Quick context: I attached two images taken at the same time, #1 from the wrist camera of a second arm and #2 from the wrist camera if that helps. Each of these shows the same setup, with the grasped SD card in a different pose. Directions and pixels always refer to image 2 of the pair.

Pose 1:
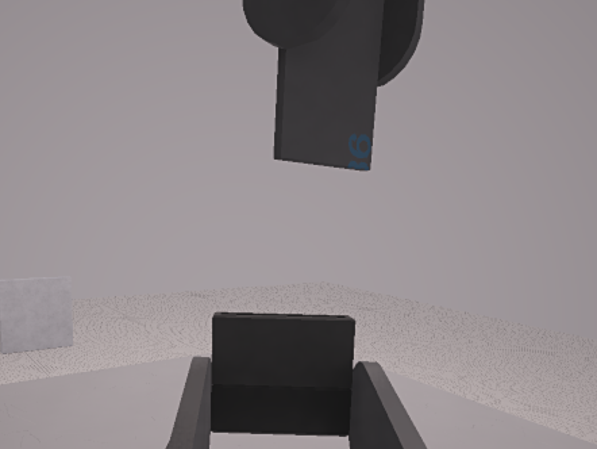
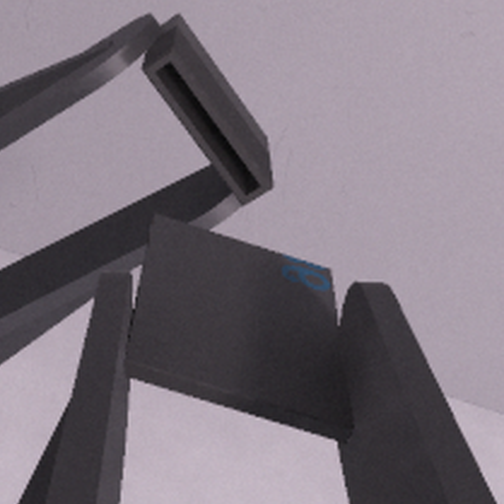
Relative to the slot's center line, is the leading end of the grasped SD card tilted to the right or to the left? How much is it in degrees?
Right, 2°
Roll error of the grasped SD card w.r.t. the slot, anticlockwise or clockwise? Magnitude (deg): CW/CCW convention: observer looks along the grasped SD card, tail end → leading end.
Anticlockwise, 37°
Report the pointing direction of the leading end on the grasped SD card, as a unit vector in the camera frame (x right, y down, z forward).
[0.08, -0.46, 0.89]

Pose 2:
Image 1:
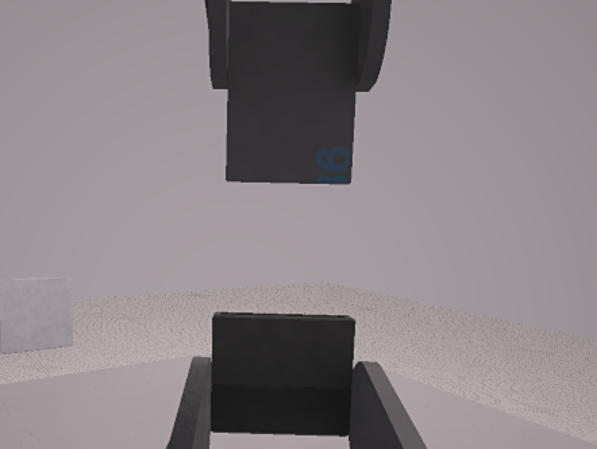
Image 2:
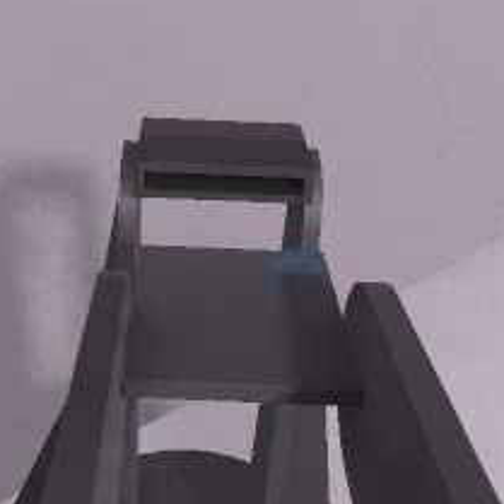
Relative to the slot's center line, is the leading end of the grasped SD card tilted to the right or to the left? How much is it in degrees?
0°
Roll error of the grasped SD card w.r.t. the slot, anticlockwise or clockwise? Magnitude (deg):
0°
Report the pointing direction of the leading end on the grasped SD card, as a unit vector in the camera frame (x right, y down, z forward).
[0.03, -0.39, 0.92]

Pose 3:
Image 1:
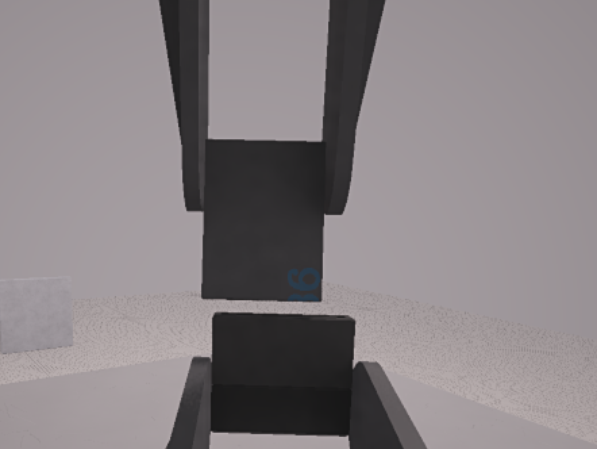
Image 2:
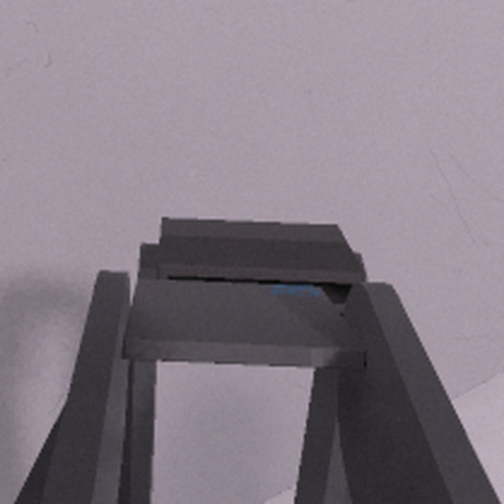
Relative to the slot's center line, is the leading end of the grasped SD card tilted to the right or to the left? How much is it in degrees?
Left, 2°
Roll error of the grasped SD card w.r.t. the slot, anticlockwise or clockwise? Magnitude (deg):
0°
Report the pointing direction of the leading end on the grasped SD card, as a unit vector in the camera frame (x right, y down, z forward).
[0.02, -0.12, 0.99]

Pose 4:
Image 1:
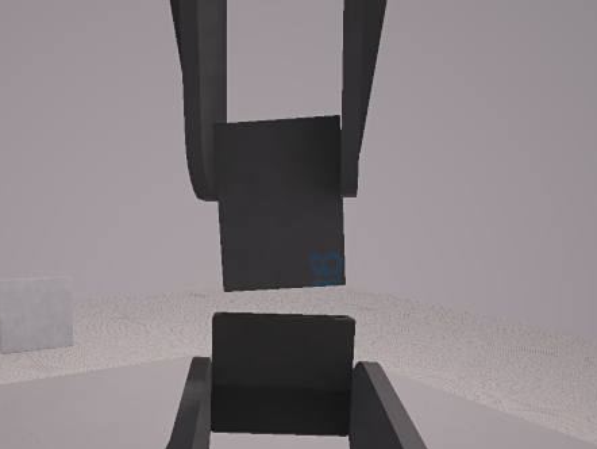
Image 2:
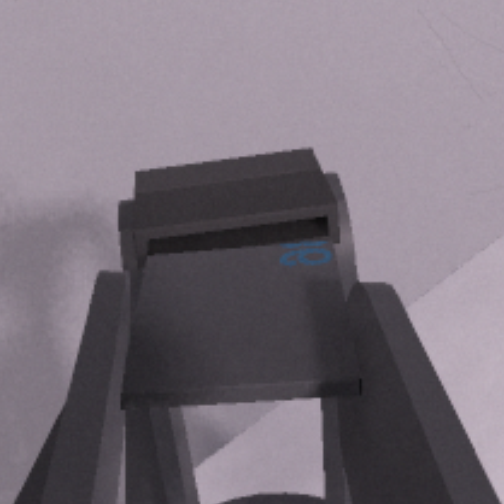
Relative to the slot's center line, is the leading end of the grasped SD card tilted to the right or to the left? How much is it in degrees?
Right, 5°
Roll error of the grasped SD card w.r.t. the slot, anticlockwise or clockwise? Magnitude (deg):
Clockwise, 1°
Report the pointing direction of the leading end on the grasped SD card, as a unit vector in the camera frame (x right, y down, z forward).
[0.08, -0.40, 0.91]

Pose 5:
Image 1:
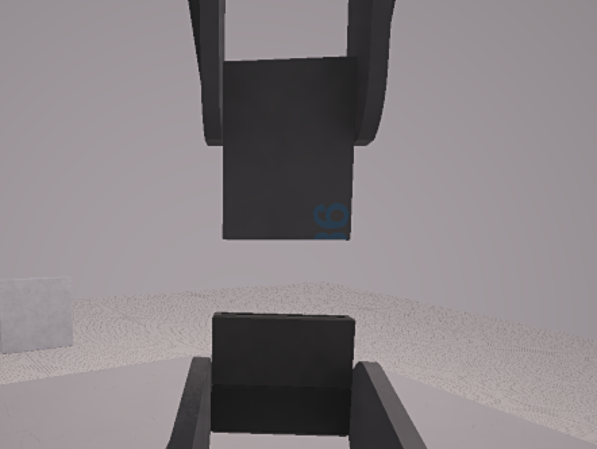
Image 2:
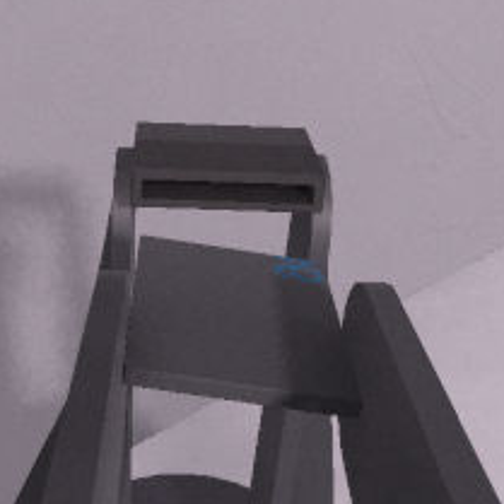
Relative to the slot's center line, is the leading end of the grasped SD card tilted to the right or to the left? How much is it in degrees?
Right, 1°
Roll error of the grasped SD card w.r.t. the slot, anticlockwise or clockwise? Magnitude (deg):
Clockwise, 7°
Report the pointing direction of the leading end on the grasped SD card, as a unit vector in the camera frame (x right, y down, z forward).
[0.03, -0.39, 0.92]
